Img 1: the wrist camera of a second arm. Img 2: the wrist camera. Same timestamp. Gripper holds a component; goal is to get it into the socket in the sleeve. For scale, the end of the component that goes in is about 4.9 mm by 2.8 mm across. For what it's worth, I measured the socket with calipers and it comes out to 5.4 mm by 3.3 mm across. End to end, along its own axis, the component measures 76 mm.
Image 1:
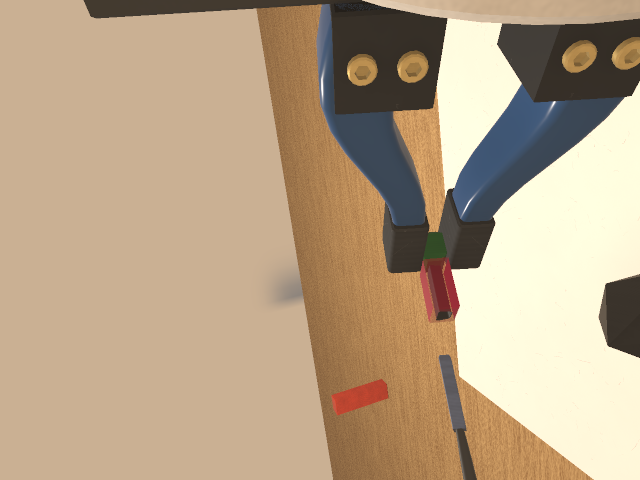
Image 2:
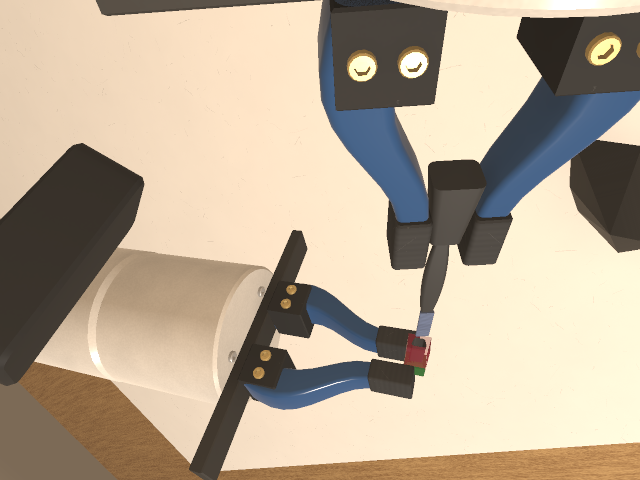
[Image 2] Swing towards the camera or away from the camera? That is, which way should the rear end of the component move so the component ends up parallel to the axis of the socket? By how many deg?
0°
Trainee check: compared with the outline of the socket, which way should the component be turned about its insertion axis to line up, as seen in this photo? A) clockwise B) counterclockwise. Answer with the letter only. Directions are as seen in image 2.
A
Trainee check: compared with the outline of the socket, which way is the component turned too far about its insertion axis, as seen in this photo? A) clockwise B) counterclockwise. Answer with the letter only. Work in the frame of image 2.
B
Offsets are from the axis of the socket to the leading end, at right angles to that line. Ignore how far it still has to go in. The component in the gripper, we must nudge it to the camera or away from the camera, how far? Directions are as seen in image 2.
Away from the camera, 2.0 mm.
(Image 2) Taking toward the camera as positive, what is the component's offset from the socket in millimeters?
2.0 mm
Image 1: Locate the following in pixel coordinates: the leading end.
[444, 357]
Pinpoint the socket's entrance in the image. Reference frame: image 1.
[444, 315]
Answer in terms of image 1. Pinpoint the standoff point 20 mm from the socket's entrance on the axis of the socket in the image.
[461, 396]
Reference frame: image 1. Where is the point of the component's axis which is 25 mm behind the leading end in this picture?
[469, 473]
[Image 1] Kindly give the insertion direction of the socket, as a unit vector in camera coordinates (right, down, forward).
[-0.05, -0.83, 0.55]
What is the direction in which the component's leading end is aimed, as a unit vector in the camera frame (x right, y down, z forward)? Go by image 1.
[-0.05, -0.83, 0.55]
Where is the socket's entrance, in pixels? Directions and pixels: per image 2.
[419, 342]
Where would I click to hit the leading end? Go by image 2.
[421, 333]
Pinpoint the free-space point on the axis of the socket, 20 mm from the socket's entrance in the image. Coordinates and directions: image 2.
[425, 315]
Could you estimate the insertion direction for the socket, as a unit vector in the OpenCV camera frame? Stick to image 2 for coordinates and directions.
[0.06, 0.64, 0.77]
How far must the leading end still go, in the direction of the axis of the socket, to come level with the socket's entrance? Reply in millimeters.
10.7 mm
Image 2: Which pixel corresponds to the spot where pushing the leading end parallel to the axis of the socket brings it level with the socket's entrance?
[418, 347]
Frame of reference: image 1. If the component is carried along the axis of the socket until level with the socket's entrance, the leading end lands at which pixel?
[436, 316]
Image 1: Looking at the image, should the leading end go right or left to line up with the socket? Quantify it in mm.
right, 2.0 mm
